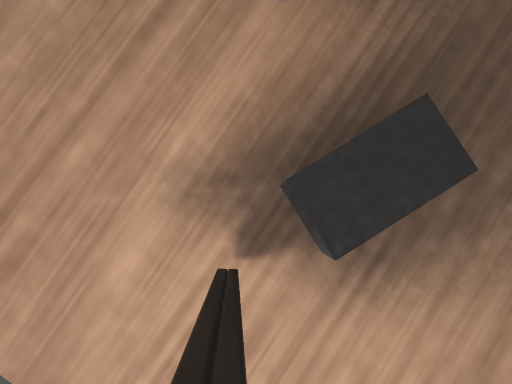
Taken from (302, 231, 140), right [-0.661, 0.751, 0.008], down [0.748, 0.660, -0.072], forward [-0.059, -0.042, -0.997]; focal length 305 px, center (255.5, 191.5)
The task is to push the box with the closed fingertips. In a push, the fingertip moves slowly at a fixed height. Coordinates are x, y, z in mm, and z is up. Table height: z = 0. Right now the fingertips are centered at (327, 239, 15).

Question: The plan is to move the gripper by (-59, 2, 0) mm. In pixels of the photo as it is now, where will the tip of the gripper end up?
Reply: (326, 172)

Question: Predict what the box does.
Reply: It slides, and turns clockwise by about 15° (seen from above).

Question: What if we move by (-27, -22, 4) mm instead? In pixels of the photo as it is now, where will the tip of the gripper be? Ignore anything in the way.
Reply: (230, 190)

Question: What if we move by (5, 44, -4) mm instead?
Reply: (301, 356)

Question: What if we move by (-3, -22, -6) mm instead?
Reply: (195, 232)

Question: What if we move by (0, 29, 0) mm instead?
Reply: (282, 325)
